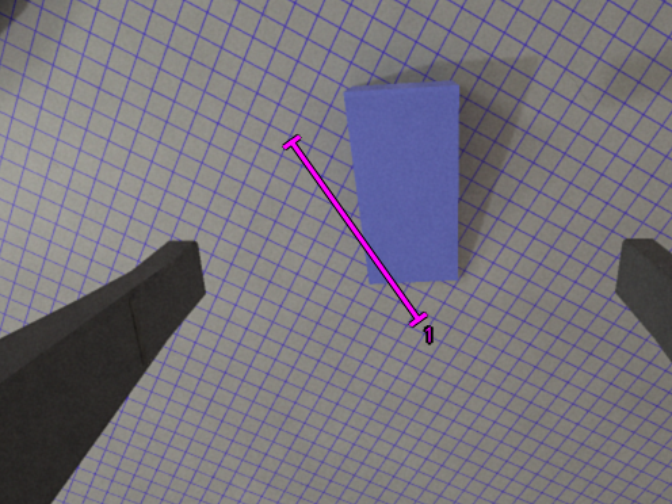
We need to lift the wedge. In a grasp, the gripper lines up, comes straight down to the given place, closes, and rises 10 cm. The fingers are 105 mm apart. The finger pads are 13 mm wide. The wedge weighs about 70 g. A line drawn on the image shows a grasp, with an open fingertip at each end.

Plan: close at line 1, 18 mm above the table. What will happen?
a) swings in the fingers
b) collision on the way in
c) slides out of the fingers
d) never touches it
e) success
d
